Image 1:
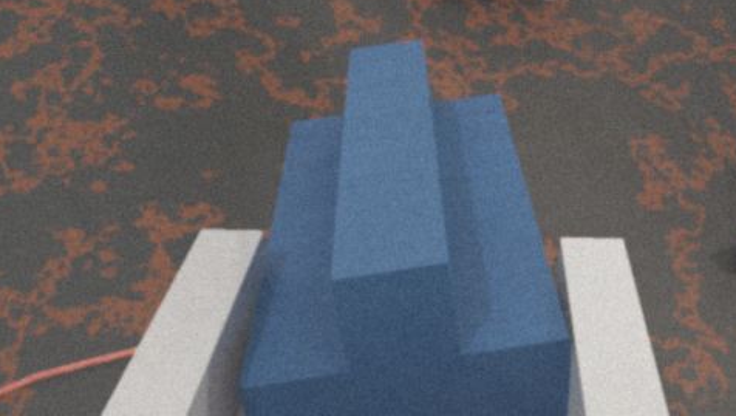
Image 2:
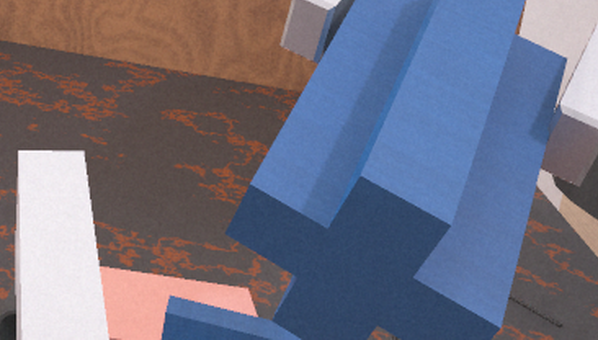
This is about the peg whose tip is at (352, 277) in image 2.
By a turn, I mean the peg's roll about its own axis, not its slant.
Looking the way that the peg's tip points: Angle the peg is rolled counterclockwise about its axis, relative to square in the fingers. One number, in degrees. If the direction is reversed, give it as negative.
7.5
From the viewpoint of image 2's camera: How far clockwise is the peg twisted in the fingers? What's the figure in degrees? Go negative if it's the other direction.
7.5
